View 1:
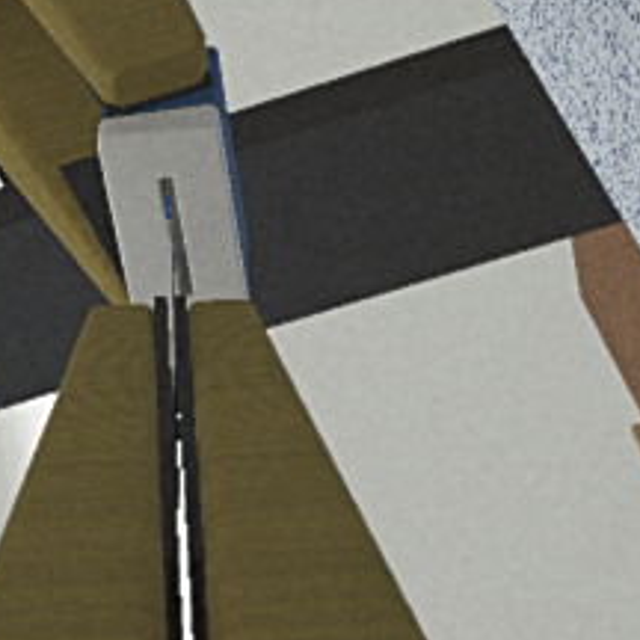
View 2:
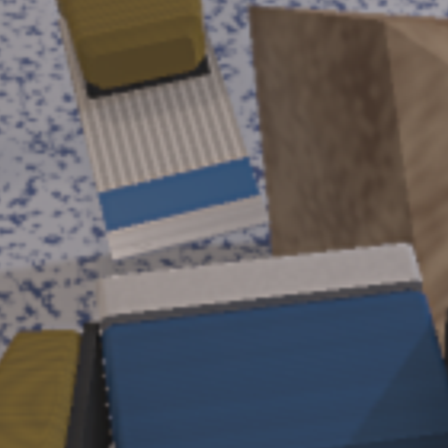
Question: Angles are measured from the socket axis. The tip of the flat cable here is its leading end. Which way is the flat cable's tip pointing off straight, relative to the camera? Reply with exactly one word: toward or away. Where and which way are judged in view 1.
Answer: away
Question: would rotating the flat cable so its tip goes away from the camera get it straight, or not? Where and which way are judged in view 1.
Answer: no
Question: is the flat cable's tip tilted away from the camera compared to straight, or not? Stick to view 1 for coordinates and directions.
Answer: yes
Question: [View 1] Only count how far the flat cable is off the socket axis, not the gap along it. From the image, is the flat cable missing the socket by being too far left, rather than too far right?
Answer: Yes
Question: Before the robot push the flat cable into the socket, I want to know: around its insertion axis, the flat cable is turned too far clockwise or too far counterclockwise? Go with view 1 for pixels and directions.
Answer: Too far clockwise
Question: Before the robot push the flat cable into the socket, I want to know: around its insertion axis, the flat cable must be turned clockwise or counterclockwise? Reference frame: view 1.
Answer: Counterclockwise
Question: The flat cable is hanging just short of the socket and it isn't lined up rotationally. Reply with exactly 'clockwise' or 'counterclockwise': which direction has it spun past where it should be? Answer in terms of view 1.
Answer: clockwise
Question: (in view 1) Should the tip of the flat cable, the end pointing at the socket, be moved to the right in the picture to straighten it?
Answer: Yes
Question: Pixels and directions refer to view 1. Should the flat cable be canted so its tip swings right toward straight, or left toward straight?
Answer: Right
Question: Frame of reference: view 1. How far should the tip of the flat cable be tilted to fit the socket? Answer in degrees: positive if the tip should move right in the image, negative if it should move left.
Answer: +2°
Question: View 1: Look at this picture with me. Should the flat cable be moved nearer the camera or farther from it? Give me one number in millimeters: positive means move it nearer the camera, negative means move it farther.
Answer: -5.2 mm
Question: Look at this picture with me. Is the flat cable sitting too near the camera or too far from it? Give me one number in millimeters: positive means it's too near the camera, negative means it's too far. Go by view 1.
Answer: +5.2 mm
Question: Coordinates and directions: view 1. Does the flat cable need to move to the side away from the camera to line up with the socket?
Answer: Yes
